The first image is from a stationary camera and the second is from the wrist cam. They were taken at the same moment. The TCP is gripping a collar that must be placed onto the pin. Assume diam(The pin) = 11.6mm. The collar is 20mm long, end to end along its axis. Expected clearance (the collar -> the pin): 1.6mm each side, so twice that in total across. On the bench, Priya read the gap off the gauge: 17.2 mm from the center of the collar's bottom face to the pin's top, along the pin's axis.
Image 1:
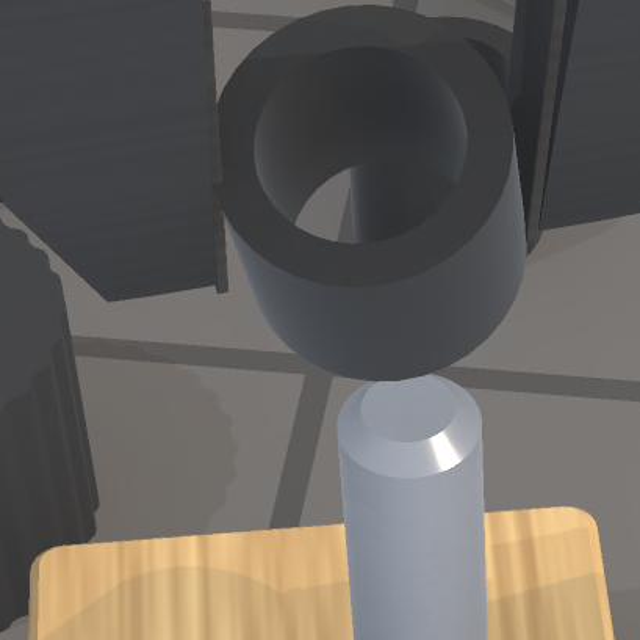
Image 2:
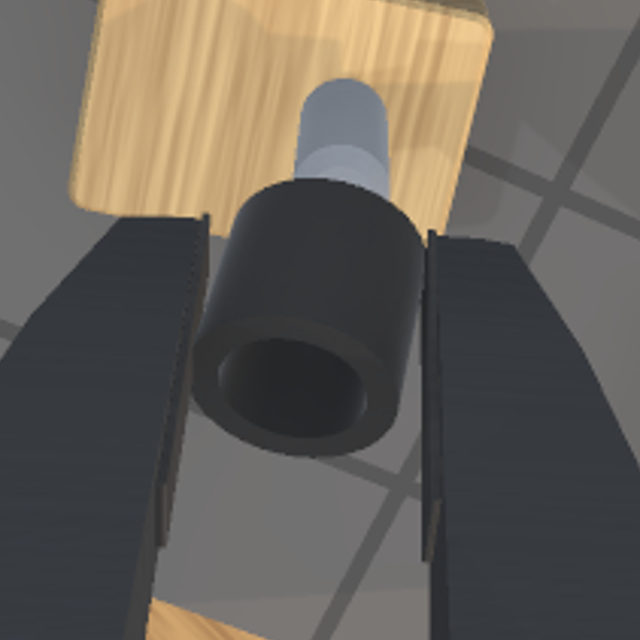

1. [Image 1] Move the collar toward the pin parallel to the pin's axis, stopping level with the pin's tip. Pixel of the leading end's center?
[396, 407]
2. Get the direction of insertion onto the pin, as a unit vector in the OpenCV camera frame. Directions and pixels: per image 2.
[-0.06, -0.35, 0.94]
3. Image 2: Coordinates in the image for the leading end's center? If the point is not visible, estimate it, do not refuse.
[329, 249]
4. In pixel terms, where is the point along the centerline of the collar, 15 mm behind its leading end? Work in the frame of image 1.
[367, 171]
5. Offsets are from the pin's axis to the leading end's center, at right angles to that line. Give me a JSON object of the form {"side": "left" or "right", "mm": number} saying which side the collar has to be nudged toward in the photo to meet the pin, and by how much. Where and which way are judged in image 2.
{"side": "right", "mm": 1.0}
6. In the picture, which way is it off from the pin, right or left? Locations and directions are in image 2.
left
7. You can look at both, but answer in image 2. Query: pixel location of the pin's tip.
[340, 197]
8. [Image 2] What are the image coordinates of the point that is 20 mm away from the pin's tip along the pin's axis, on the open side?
[338, 262]
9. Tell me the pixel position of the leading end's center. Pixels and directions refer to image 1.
[386, 250]
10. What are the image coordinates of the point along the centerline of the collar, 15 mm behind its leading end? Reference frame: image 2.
[301, 353]
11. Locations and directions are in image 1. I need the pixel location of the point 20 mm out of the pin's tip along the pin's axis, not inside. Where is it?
[398, 222]
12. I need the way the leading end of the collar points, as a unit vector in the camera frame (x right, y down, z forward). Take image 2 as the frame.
[0.12, -0.67, 0.73]
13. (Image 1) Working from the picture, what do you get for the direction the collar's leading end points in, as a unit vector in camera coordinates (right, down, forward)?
[0.04, 0.31, 0.95]
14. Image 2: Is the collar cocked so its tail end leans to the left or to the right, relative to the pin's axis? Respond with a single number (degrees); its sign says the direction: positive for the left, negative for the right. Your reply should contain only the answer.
8
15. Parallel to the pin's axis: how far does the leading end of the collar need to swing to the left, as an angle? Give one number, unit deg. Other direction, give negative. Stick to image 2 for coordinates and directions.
8
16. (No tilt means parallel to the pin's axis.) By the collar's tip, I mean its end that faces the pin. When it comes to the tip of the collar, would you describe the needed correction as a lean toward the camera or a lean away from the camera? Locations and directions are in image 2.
Away
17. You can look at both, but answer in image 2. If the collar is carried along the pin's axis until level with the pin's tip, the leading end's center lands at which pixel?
[332, 194]
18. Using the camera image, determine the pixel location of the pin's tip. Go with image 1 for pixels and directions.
[408, 407]
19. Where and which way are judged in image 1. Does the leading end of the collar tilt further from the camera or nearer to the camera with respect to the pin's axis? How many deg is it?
further, 25°
